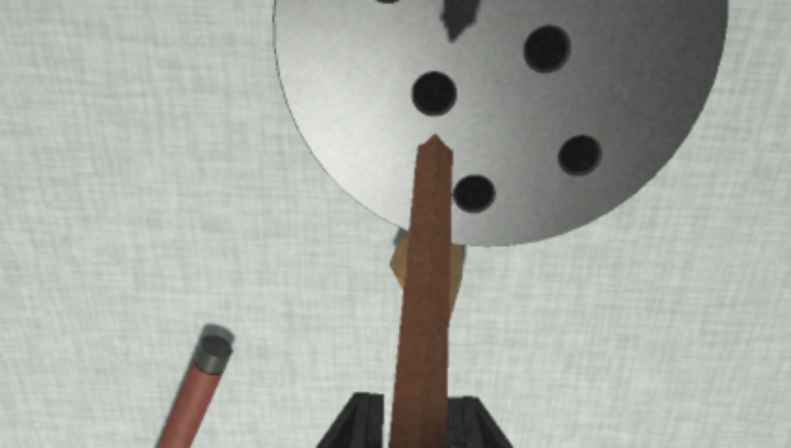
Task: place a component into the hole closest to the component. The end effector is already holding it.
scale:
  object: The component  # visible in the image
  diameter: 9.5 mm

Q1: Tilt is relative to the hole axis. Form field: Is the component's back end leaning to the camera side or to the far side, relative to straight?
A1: The back end leans 2° to the camera side.

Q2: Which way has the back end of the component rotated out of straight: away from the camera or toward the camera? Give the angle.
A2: Toward the camera, 2°

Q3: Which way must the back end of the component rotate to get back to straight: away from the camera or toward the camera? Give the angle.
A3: Away from the camera, 2°

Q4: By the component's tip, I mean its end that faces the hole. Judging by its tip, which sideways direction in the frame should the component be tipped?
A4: Left

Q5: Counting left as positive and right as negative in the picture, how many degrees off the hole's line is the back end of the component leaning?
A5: 2°

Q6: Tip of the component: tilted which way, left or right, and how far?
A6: 2° to the right
